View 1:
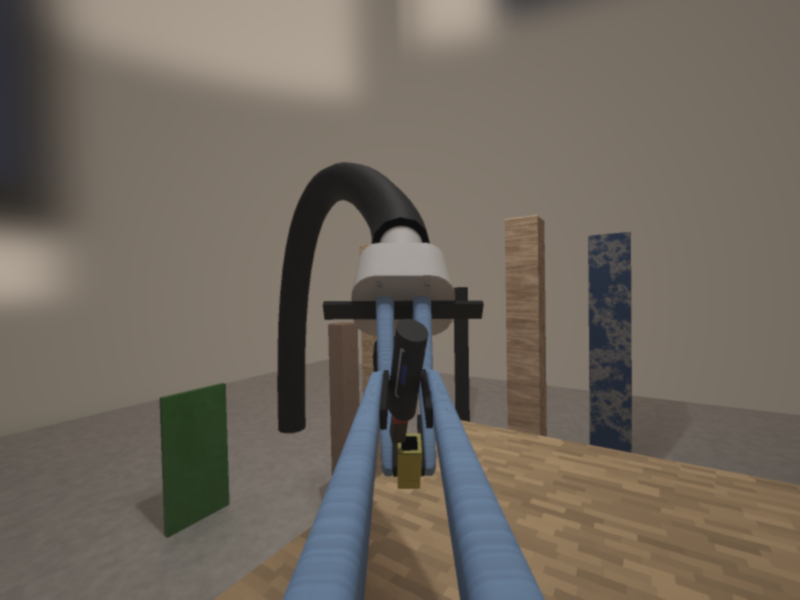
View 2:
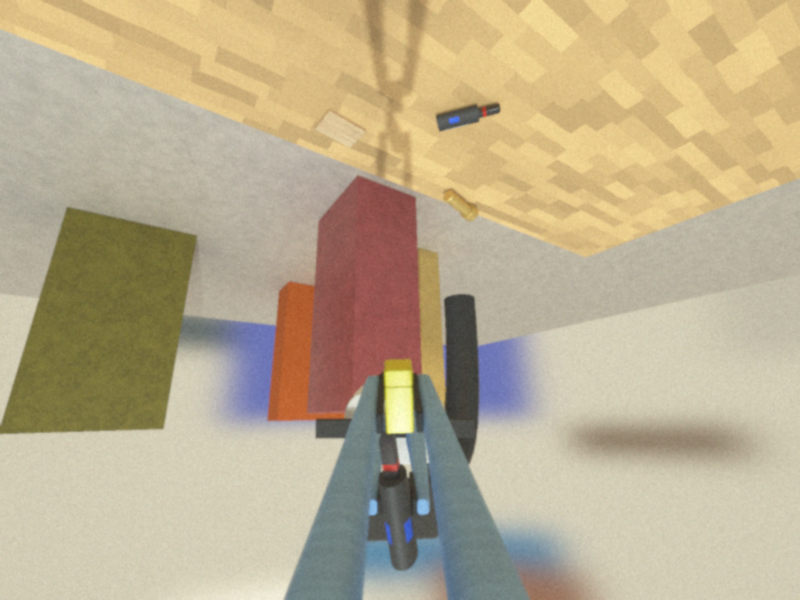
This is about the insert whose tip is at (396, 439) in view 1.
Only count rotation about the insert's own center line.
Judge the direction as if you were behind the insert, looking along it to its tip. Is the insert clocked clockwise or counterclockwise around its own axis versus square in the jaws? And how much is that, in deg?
counterclockwise, 12°
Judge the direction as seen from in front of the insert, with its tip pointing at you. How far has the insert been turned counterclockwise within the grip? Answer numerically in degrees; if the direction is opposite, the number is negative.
-12
